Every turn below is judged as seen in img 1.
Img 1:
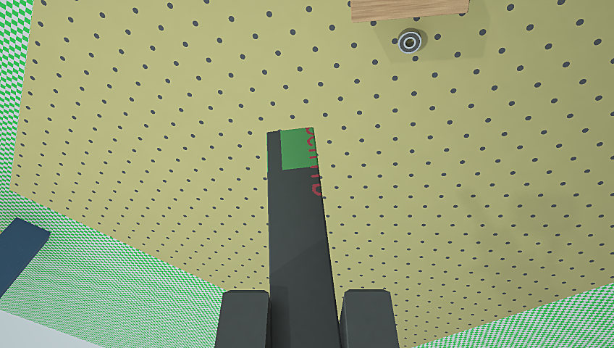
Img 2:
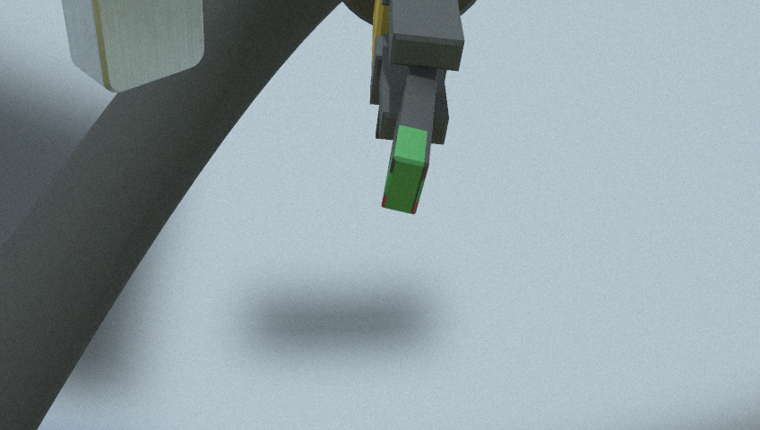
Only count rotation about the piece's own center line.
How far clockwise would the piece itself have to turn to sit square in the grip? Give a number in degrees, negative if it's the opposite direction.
4.4
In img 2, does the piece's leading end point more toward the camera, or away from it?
Toward
